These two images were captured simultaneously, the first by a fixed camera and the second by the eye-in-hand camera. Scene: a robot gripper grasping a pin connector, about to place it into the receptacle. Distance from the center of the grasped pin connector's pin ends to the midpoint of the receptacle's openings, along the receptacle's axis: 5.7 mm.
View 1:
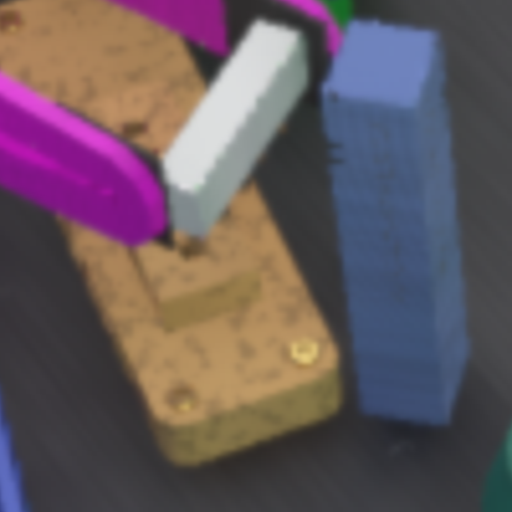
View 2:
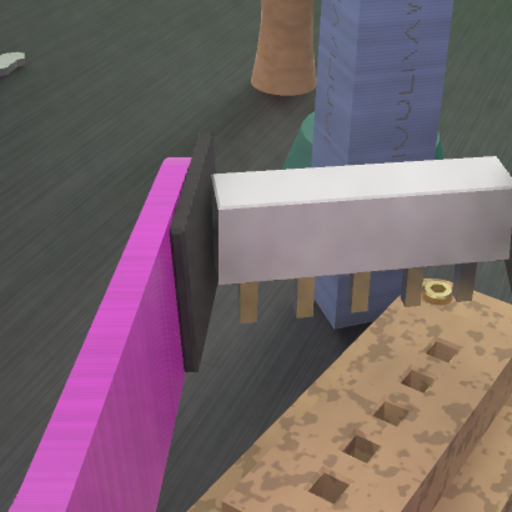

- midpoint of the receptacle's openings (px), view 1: [162, 187]
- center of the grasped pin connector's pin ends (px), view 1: [241, 186]
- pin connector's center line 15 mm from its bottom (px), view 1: [231, 128]
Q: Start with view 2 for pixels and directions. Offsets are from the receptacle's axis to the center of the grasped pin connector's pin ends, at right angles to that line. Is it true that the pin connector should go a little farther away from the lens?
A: No
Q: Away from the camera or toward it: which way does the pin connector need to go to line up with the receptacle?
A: toward
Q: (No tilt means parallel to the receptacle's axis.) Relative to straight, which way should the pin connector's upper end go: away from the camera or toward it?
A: Its upper end should go away from the camera.
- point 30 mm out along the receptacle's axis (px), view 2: [413, 217]
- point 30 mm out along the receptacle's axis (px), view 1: [141, 74]
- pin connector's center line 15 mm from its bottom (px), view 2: [363, 219]
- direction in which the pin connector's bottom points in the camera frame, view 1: [0.02, 0.66, 0.75]
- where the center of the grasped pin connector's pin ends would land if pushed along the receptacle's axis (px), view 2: [354, 338]
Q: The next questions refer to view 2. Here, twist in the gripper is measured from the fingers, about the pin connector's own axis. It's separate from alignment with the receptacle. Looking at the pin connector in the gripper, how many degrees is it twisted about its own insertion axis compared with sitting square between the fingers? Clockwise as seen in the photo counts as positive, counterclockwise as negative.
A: -14°
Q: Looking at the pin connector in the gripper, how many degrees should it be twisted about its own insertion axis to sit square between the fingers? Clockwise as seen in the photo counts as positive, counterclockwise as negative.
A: 14°
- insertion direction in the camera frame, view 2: [-0.08, 0.90, 0.43]
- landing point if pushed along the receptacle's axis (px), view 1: [244, 207]
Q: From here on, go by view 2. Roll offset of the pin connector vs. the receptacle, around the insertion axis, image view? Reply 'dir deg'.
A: cw 47
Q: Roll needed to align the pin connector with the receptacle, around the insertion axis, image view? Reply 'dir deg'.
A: ccw 47
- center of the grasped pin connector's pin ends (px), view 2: [357, 306]
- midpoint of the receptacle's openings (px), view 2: [391, 410]
